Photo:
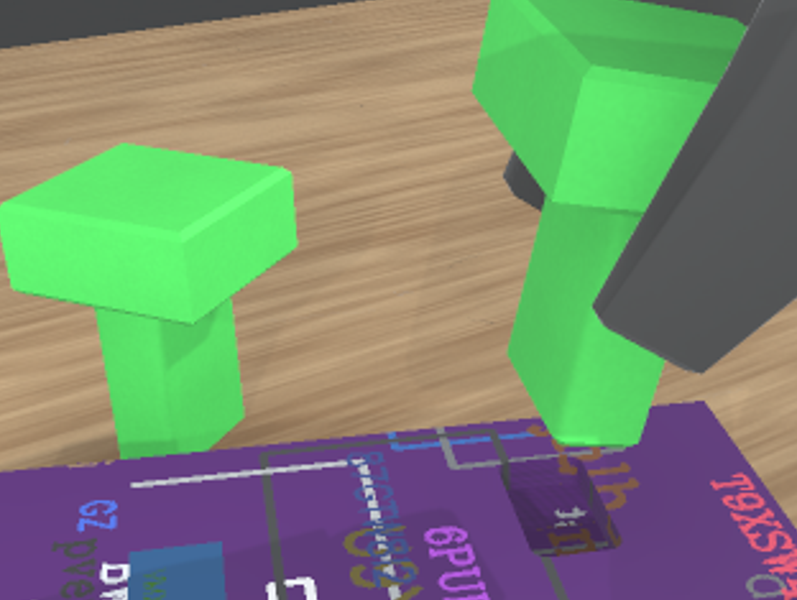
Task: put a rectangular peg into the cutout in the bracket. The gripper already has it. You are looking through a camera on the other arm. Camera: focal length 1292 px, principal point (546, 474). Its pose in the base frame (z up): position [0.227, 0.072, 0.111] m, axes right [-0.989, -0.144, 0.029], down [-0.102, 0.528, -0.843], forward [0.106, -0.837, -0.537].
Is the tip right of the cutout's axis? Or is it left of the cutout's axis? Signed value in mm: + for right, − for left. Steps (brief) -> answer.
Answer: Tip at (568, 403), cutout at (557, 503)
Gap along the axis ≈ 14.5 mm
Pushed straight in, it lands at (563, 502)
Its miss has a component of 6.2 px right
Scale that way ≈ 7.88 px/mm
Offset = 6.2 / 7.88 = 0.8 mm
=> 0.8

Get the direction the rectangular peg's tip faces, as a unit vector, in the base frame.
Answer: [0.20, 0.03, -0.98]

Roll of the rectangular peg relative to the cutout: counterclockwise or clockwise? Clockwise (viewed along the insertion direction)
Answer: Counterclockwise

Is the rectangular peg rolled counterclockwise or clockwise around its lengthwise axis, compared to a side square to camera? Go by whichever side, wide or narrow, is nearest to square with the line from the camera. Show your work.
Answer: Across its tip, its midline runs from (534, 401) to (600, 404)
Square to the camera, that would run from (533, 393) to (602, 412)
So it's rolled about 26° counterclockwise
=> Counterclockwise

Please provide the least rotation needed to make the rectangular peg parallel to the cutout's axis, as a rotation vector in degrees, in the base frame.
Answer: [-2, 12, 0]

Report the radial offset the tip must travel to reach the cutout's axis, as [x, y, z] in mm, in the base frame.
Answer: [0.7, 0.3, 0.0]

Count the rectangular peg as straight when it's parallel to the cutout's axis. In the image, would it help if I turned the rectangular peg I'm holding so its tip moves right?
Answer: Yes

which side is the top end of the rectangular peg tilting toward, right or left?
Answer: right

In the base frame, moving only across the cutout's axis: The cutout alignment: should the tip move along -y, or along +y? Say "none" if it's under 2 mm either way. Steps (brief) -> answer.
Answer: Move right ≈ -0.8 mm, along [-0.99, -0.11, 0.00]
Move farther from the camera ≈ -0.3 mm, along [0.11, -0.99, 0.00]
y: -0.8 × -0.11 + -0.3 × -0.99 = 0.4 mm
=> none
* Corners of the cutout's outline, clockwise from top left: (495, 463), (578, 454), (626, 547), (534, 559)
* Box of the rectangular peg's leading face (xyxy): [512, 361, 627, 448]
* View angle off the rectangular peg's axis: 62 degrees
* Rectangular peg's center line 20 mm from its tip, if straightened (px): (575, 248)
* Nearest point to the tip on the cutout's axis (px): (561, 403)
